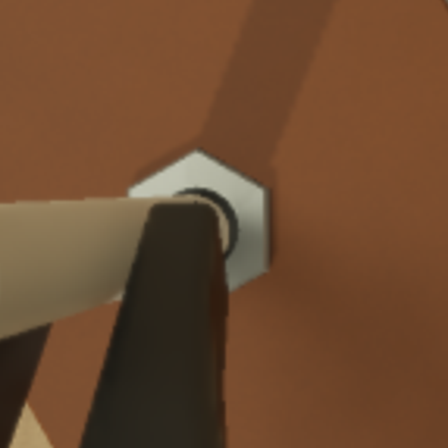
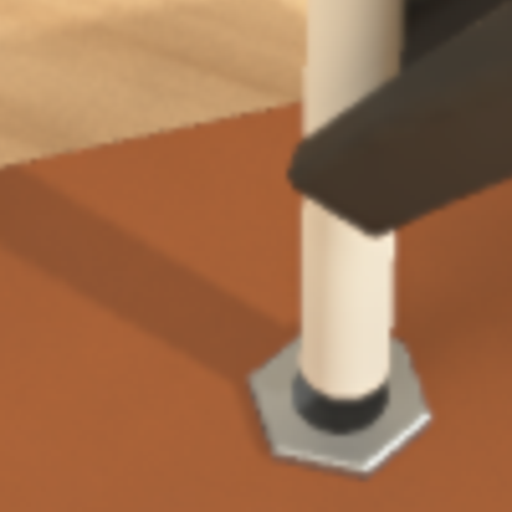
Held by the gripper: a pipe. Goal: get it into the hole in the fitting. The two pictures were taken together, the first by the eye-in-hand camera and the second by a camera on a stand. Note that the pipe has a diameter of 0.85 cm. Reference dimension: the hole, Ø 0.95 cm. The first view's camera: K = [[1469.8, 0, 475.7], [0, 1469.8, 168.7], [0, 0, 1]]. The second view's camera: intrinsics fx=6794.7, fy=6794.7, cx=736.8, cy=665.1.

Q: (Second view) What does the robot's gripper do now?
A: It's lined up and straight, so slide it straight in.
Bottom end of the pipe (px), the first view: (189, 234)
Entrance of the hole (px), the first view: (196, 229)
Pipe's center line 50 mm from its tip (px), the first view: (58, 258)
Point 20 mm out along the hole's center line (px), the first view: (157, 237)
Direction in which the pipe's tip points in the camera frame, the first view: [0.00, 0.01, 1.00]
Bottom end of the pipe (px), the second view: (344, 361)
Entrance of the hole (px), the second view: (339, 394)
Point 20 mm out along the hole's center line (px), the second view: (343, 273)
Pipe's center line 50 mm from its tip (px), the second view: (353, 40)
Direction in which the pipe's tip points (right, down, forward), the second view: [-0.06, 0.54, 0.84]
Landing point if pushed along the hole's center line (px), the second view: (343, 392)
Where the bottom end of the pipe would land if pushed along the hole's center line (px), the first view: (199, 232)
